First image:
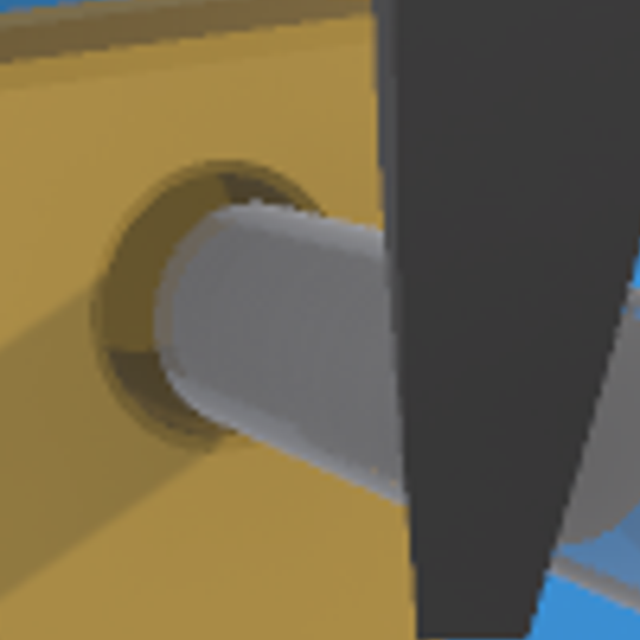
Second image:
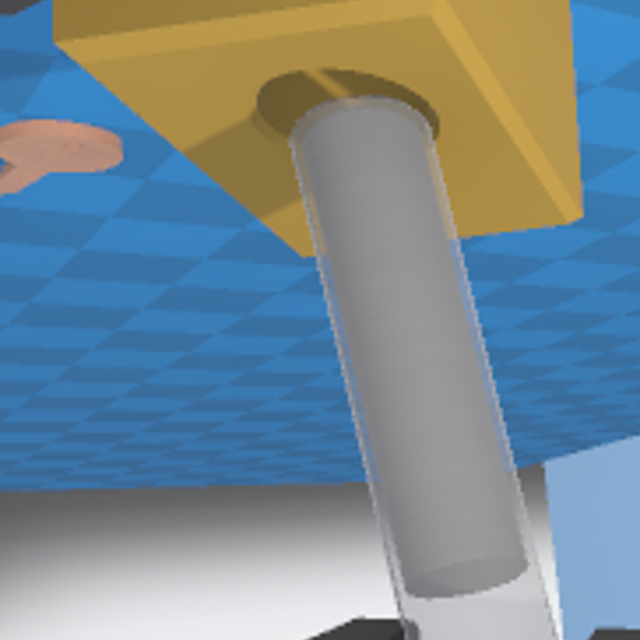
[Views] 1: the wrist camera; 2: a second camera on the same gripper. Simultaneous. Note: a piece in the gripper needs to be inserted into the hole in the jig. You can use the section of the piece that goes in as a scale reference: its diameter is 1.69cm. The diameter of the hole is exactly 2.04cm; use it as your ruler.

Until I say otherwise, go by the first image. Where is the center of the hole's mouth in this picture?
(220,311)
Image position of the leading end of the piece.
(243,314)
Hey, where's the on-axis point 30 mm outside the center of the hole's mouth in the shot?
(291,371)
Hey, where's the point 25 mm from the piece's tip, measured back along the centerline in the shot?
(362,355)
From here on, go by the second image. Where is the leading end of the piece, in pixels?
(360,131)
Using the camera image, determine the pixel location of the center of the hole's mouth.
(345,120)
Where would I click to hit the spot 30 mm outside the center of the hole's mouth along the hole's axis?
(353,349)
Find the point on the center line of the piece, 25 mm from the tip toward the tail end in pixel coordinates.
(404,314)
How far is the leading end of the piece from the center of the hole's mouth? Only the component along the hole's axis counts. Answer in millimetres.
1.6 mm
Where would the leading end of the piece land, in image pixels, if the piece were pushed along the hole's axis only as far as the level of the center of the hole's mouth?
(359,119)
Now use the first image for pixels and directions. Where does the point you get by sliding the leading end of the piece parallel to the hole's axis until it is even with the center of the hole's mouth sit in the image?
(239,312)
